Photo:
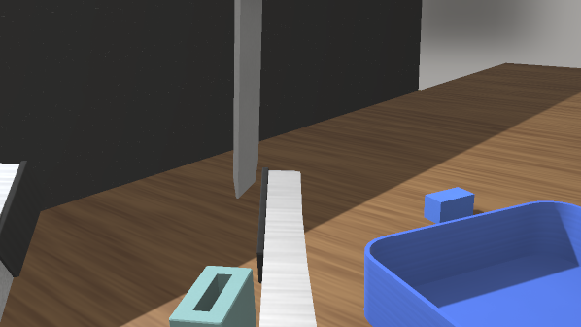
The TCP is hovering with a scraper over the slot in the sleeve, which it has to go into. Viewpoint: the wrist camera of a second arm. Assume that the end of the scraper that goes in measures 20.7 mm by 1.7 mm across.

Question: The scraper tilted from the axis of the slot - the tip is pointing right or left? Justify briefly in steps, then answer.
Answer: Tip at (245, 189)
50 mm back along its center line: (248, 42)
If it were straight, that would be at (235, 41)
The difference has a component of 13.0 px right
At about 3.16 px/mm, that's 13.0 / 3.16 = 4.1 mm
Its back end leans asin(4.1 / 50) = 5° that way, so its tip points left
=> Left
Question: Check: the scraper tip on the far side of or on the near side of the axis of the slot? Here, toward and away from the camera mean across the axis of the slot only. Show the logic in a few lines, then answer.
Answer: Tip at (245, 189), slot at (213, 291)
Gap along the axis ≈ 28.3 mm
Pushed straight in, it lands at (251, 262)
Its miss has a component of 25.6 px to the far side
Scale that way ≈ 1.35 px/mm
Offset = 25.6 / 1.35 = 19.0 mm
=> Far side
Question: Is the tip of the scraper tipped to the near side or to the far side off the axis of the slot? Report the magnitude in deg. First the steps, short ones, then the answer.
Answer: If it were straight, the scraper would be seen about 70° from end-on
It's seen about 69° from end-on
Its back end leans 70 - 69 = 1° to the near side, so its tip points to the far side
=> 1 degree to the far side
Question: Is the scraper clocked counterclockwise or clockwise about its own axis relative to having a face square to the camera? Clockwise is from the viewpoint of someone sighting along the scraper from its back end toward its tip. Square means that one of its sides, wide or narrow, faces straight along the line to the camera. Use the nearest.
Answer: Clockwise
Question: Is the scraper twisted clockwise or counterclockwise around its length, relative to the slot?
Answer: Clockwise
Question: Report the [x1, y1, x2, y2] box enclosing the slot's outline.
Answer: [192, 273, 232, 311]
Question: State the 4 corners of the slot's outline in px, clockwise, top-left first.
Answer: (217, 273), (232, 274), (209, 311), (192, 310)
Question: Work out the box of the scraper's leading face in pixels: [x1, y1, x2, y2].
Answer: [236, 181, 255, 198]
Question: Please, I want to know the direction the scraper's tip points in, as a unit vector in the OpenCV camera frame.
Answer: [-0.05, 0.92, 0.39]
